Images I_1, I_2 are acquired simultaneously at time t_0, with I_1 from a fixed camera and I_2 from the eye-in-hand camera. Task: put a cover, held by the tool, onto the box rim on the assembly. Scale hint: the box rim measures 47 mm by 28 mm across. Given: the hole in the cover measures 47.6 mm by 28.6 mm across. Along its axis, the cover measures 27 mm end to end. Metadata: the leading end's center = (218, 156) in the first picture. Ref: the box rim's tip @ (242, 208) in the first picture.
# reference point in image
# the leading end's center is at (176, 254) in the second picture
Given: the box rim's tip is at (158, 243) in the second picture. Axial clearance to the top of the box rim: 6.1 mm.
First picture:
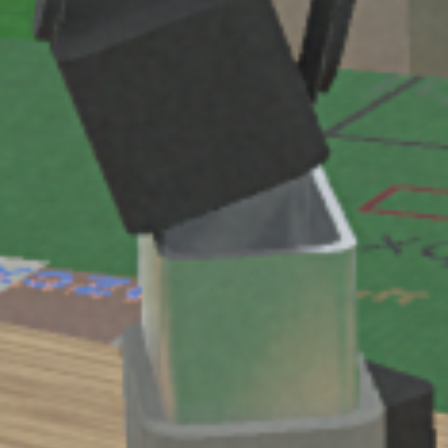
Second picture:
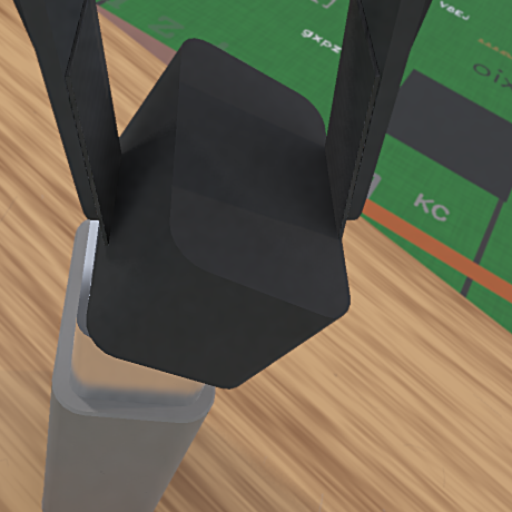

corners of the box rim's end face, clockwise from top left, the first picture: (133, 170), (317, 159), (359, 249), (160, 262)
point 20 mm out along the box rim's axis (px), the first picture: (237, 75)
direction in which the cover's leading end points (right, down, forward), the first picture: [0.34, 0.87, 0.35]
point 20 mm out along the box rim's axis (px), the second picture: (177, 174)
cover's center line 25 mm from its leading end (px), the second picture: (252, 174)
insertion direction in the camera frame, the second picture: [-0.24, 0.60, 0.77]
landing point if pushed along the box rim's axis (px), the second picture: (170, 272)
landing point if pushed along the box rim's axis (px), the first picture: (219, 196)
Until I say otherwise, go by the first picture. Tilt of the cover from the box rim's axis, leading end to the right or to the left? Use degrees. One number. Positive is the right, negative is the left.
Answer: 19
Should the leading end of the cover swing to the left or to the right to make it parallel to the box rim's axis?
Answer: left
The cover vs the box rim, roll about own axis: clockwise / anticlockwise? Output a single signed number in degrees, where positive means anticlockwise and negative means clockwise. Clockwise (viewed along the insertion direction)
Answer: -1
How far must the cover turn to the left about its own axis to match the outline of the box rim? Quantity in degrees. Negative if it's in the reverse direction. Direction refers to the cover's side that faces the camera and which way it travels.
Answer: -1
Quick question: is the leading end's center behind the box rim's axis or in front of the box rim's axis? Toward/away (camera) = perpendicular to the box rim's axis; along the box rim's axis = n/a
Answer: behind
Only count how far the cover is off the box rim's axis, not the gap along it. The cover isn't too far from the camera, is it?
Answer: Yes, it is.
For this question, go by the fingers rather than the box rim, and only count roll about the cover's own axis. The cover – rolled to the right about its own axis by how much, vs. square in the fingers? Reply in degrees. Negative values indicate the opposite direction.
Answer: 0
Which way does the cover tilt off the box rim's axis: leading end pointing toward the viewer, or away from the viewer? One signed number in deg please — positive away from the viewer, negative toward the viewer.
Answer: 1
